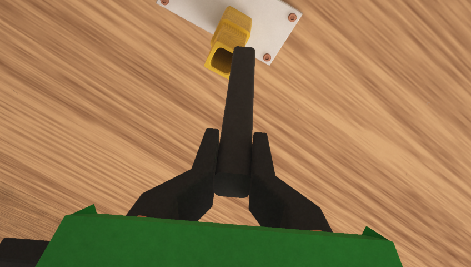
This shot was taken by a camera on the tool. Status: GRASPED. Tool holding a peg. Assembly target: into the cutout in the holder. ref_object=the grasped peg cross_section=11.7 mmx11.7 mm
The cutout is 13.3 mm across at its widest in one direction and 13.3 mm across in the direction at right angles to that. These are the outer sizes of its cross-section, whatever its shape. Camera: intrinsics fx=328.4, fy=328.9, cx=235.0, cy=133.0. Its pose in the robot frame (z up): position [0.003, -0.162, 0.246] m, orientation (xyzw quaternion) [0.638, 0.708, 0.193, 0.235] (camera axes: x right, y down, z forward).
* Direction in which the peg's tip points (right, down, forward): [0.06, -0.64, 0.77]
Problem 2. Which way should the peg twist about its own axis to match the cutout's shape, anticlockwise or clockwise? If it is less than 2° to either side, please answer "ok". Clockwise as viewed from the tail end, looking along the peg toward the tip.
Clockwise
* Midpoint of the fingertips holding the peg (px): [235, 150]
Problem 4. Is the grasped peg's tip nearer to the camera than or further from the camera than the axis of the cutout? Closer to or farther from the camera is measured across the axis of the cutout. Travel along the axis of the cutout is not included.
Nearer
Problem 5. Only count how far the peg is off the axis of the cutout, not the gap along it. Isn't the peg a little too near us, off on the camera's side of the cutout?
Yes
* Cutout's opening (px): [223, 61]
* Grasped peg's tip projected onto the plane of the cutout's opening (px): [245, 50]
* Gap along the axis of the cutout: 10.1 mm
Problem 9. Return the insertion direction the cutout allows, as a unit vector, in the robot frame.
[0.00, 0.00, -1.00]
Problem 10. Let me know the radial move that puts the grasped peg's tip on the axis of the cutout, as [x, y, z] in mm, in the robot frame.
[8.0, -11.8, 0.0]
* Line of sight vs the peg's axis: 26.7°
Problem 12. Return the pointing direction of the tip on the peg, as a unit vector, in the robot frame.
[-0.08, -0.03, -1.00]
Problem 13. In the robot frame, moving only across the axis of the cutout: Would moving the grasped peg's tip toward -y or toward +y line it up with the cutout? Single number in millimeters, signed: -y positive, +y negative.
11.8
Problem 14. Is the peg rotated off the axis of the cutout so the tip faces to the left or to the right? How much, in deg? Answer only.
2.3° left
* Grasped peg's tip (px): [243, 56]
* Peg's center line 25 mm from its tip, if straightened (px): [240, 76]
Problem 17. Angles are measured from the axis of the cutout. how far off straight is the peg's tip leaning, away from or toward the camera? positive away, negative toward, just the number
-4.2°
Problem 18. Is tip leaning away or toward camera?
toward
